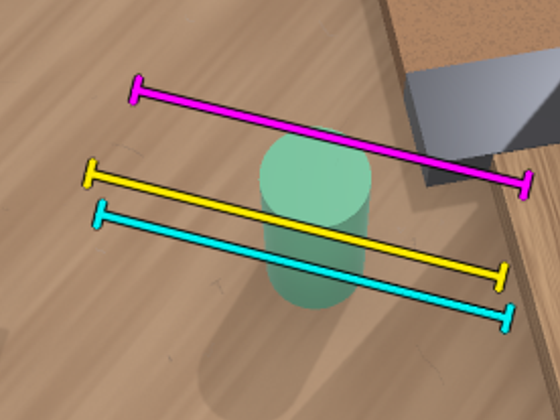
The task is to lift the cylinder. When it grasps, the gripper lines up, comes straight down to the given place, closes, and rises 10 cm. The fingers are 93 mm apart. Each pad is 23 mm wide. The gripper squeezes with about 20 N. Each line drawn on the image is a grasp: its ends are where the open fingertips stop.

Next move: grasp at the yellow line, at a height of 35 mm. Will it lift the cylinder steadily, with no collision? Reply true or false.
true
